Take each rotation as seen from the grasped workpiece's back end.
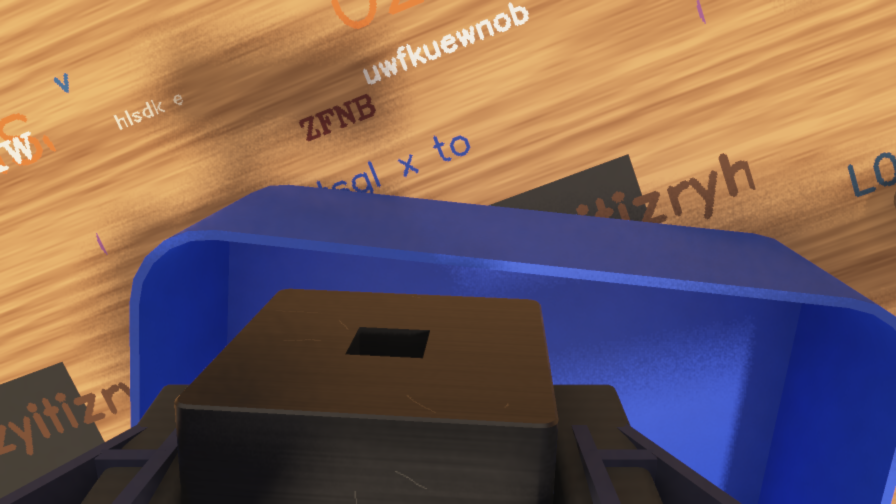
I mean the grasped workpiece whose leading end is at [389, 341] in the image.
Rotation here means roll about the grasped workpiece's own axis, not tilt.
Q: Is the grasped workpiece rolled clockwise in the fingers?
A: No
